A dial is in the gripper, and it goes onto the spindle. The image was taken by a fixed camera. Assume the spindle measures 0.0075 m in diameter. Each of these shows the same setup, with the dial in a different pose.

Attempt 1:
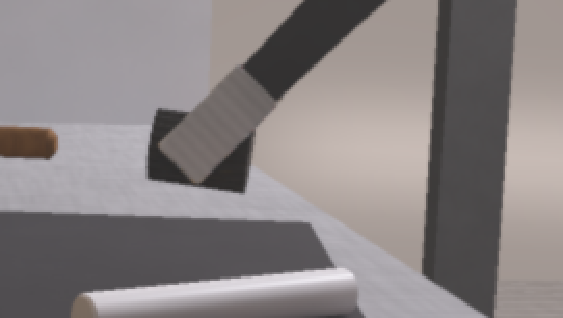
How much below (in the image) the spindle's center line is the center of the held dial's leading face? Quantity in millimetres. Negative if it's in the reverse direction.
-1

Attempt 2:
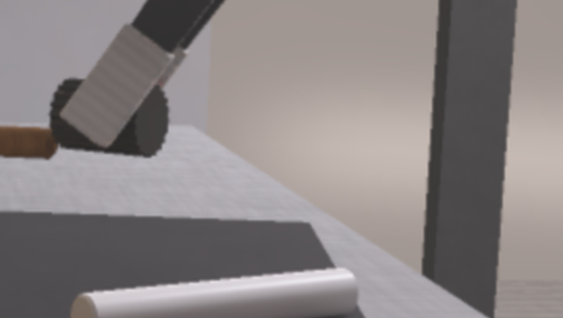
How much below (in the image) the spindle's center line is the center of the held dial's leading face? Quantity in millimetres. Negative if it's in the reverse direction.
-7

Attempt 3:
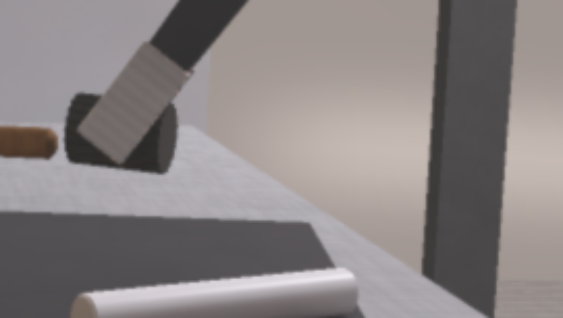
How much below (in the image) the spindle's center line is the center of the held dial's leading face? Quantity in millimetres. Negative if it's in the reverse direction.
-4

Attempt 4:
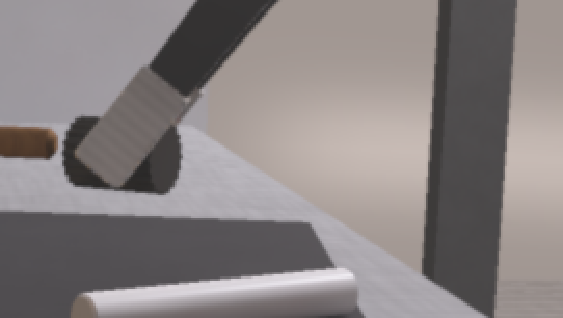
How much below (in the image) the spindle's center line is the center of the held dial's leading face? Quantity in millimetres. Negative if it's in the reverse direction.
1

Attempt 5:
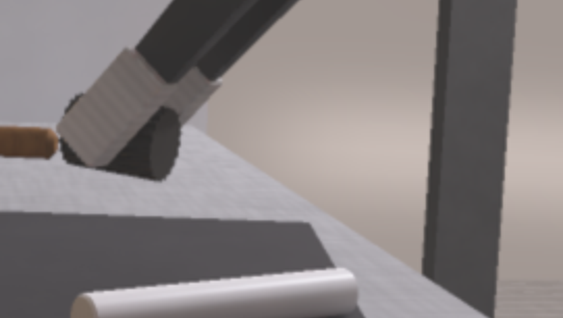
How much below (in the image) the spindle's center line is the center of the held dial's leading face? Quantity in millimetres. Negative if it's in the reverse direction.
-4

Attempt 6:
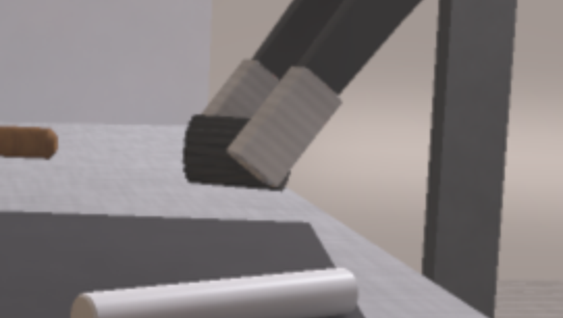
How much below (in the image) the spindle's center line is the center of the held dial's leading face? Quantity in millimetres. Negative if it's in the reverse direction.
0

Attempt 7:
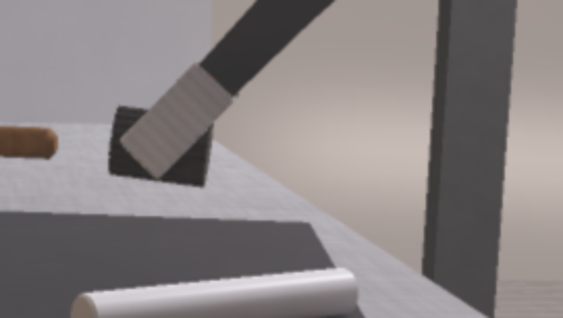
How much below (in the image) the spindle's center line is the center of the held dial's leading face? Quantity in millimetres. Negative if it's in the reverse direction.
-2

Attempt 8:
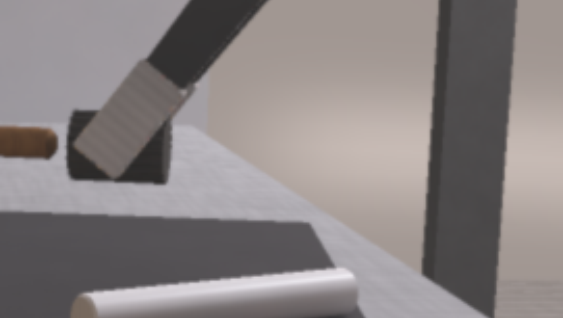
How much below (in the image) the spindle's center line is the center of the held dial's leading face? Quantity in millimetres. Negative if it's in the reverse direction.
0
